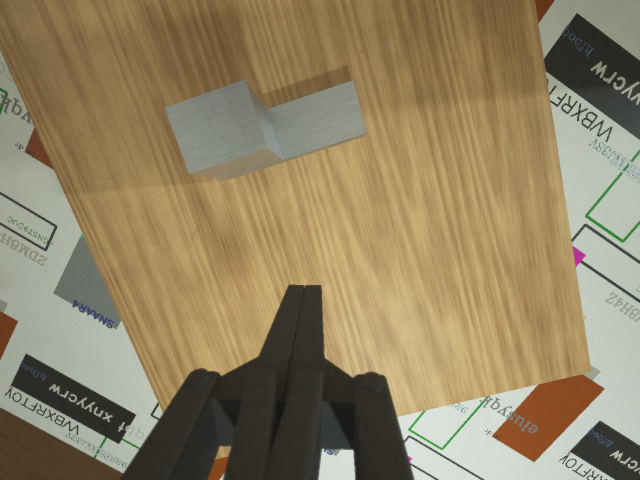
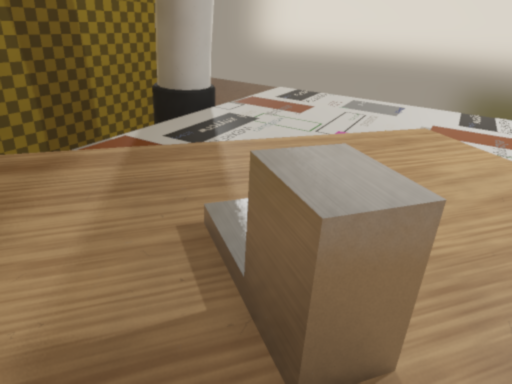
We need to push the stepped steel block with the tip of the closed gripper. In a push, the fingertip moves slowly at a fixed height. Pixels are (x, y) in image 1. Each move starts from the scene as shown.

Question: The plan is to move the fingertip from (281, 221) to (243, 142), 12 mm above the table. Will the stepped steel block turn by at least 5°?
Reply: Yes

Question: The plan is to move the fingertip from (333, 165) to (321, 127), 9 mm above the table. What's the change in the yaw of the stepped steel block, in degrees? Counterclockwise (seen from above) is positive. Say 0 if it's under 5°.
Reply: 18

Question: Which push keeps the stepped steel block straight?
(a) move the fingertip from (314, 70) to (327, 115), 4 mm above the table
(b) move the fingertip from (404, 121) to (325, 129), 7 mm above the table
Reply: (b)
